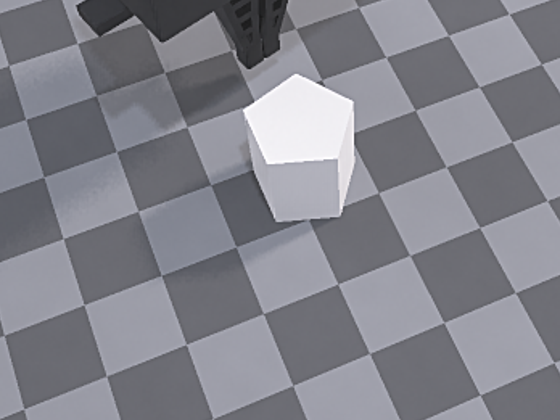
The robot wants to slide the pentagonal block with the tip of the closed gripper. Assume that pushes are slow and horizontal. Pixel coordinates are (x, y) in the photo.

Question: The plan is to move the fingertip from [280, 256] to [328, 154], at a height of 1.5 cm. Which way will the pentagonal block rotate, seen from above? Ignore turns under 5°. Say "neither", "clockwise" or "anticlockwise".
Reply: anticlockwise

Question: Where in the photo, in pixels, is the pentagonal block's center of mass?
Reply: [302, 152]

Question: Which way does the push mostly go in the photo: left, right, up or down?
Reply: up
